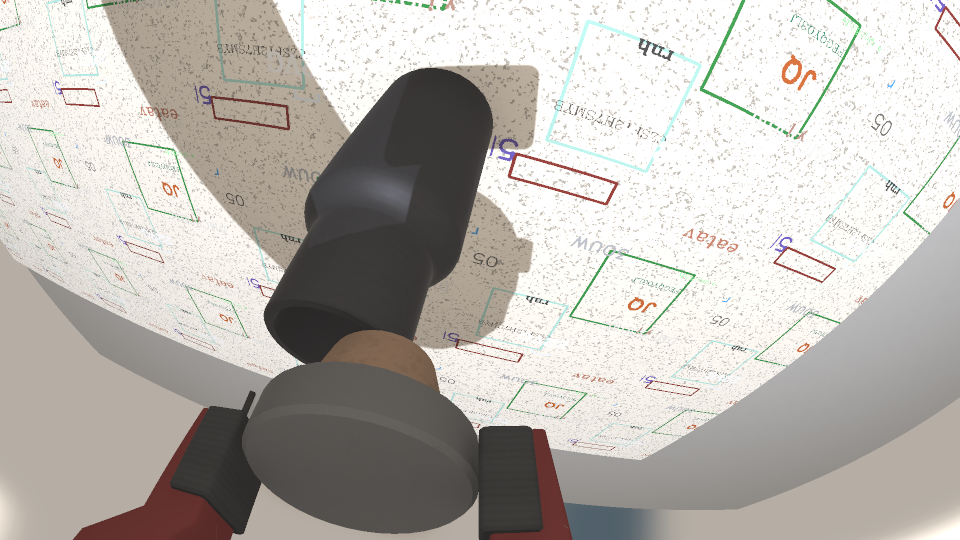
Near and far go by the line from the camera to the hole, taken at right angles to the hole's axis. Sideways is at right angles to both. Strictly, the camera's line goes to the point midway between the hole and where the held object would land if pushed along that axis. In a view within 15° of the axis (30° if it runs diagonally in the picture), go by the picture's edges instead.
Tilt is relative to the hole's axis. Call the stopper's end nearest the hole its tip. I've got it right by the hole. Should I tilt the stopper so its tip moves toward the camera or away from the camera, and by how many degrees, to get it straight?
Tip toward the camera, 20°
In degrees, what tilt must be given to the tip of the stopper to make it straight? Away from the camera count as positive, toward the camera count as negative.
-20°
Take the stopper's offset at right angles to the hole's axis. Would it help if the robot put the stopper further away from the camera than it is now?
Yes
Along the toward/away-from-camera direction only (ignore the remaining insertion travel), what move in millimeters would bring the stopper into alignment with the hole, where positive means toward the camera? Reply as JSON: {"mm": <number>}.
{"mm": -5.6}
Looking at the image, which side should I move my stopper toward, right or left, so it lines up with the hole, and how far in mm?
Left, 12.5 mm
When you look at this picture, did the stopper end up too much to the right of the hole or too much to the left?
right
